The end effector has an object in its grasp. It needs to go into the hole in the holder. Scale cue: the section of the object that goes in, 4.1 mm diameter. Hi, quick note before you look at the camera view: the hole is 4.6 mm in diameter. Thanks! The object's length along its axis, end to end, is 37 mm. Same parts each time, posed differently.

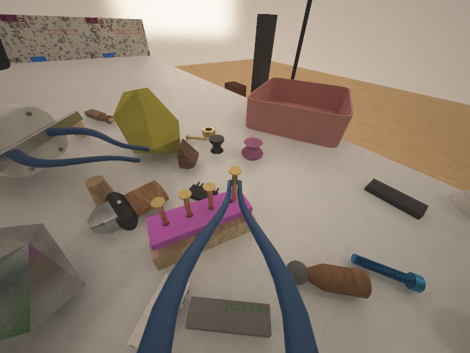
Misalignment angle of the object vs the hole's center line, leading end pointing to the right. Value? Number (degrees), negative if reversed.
0

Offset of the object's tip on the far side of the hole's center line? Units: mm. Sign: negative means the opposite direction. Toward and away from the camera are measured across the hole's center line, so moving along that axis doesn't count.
-3

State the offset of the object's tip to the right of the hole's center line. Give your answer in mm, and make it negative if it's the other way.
3
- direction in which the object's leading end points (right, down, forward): [-0.03, 0.72, 0.69]

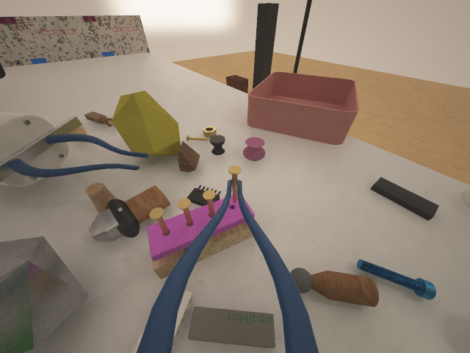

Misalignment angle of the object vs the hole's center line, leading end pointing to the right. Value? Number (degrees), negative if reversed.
0

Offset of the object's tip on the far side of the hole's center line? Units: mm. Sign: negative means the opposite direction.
1

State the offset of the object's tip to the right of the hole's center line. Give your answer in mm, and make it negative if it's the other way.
2
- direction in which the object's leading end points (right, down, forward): [0.00, 0.76, 0.65]

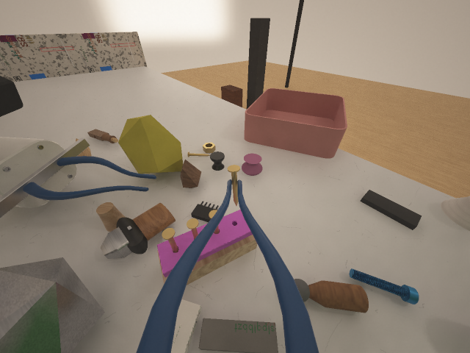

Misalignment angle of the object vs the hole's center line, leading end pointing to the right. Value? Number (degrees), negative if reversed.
3

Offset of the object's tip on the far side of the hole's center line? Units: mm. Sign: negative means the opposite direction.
0

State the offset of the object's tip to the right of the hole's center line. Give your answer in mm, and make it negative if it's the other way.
2
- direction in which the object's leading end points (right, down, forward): [0.06, 0.82, 0.57]
